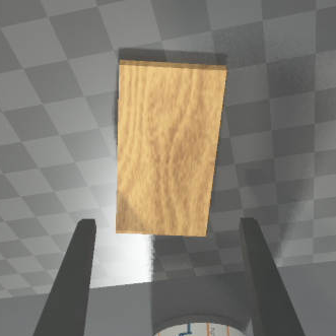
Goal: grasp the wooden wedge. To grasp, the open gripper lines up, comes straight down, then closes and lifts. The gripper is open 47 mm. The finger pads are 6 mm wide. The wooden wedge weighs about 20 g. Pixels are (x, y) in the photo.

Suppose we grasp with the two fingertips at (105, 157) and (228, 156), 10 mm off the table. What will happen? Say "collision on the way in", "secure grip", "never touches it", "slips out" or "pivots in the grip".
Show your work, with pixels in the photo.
Way in: clear.
The fingers overlap it by 6 mm from their tips.
Width at the pads: 36 mm
Once gripped, the pads press on it about 5° from head-on.
Weight: about 20 g
Center of mass: (164, 164), 6 mm horizontally from the middle of where it's gripped
The pads can hold that.
Answer: secure grip
